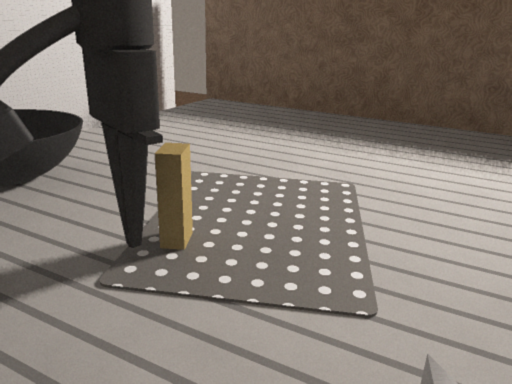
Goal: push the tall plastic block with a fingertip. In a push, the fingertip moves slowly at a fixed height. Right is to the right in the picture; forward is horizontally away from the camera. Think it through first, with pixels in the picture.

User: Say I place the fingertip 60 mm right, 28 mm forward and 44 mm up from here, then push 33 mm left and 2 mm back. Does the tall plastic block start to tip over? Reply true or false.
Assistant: Center of mass: (175, 196)
Path: (209, 185) to (169, 185)
The push is 52 mm up, and the edge of the base is 11 mm past the center of mass.
Tipping takes table friction over about 0.2, and most tables have more.
Answer: true
